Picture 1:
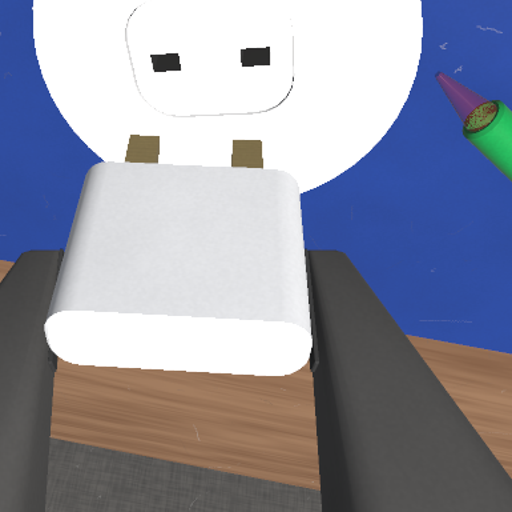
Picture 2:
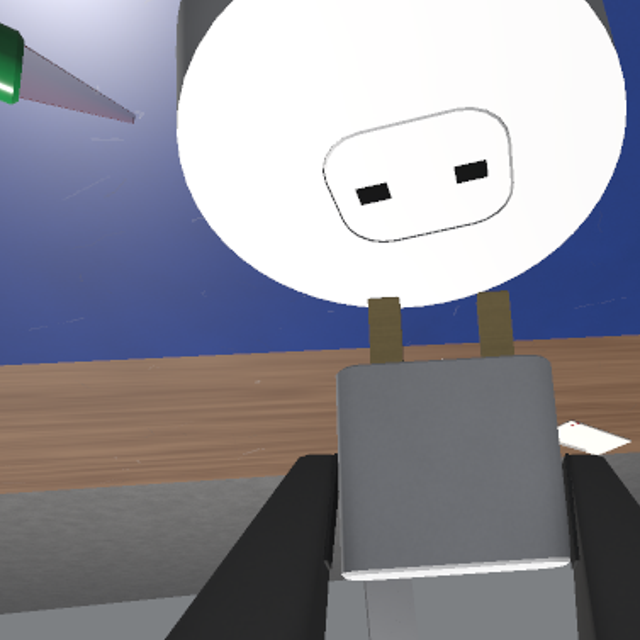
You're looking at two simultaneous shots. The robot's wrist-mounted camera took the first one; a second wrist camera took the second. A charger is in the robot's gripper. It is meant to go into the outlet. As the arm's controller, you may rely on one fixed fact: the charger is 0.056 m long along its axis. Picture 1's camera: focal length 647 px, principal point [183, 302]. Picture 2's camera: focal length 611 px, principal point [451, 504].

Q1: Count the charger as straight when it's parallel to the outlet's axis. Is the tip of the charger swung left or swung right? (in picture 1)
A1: It's swung left.
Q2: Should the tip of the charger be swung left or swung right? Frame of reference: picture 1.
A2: It should be swung right.
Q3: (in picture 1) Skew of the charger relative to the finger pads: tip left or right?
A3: Right
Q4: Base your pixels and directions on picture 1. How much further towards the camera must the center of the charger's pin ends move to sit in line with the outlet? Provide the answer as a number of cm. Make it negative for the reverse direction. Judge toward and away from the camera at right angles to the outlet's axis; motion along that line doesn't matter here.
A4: 0.13
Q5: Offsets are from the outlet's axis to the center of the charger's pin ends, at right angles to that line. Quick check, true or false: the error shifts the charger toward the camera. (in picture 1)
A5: False
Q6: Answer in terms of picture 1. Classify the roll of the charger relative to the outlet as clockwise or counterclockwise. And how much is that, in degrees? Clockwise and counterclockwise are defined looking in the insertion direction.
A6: Clockwise, 9°
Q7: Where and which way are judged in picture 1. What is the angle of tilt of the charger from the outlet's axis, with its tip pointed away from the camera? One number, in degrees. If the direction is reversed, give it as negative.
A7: 5
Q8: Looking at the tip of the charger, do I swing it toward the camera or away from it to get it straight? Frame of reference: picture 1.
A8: Toward
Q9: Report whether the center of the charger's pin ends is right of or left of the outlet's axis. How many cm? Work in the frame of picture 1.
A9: Right, 0.04 cm
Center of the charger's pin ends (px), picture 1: [195, 144]
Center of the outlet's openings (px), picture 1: [210, 59]
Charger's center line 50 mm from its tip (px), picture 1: [179, 319]
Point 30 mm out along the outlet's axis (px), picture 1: [195, 137]
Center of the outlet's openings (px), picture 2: [422, 183]
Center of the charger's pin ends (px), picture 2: [438, 298]
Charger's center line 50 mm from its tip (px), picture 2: [455, 540]
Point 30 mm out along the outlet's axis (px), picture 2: [439, 300]
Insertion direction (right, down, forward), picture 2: [-0.13, -0.95, 0.28]
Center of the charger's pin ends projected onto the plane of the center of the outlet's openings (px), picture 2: [420, 178]
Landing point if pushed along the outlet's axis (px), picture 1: [210, 65]
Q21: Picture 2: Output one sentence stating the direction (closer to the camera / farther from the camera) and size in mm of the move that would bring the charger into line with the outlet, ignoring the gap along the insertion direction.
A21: Move it 1.4 mm farther from the camera.
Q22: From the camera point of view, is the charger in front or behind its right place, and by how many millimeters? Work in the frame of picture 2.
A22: In front, 1.4 mm
